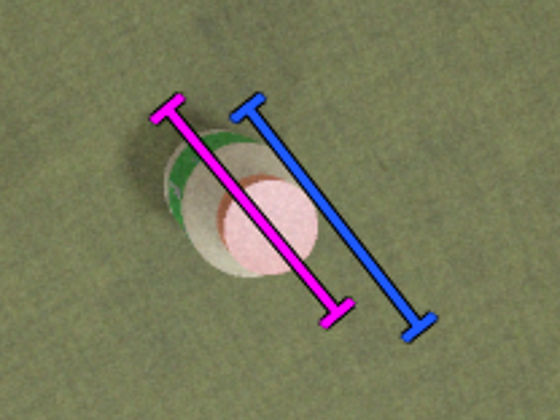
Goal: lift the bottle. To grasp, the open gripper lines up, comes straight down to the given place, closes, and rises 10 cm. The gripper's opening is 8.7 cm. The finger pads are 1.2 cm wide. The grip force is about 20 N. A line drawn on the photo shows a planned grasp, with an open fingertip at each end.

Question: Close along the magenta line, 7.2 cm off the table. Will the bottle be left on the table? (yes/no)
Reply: no
